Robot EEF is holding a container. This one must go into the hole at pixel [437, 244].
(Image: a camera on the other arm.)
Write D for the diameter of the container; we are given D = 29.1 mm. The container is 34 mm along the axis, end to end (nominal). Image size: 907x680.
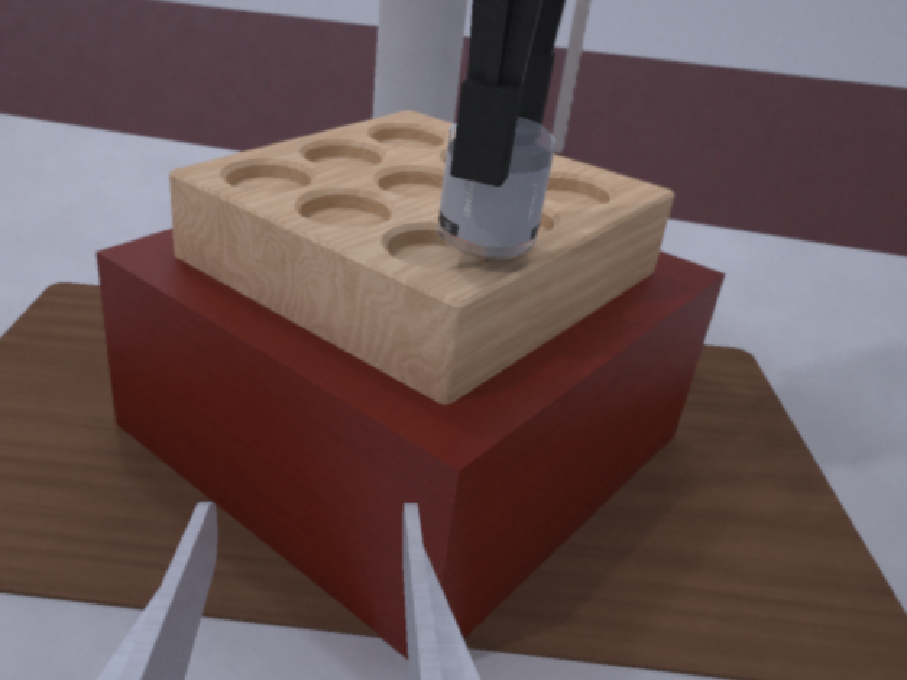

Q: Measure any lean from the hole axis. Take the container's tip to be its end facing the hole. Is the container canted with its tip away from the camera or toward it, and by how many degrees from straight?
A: Tip away from the camera, 3°
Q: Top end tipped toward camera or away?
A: toward
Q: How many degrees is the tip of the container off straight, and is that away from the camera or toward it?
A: 3°, away from the camera
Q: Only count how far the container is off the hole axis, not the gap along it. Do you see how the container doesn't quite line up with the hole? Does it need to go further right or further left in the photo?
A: It needs to go further left.
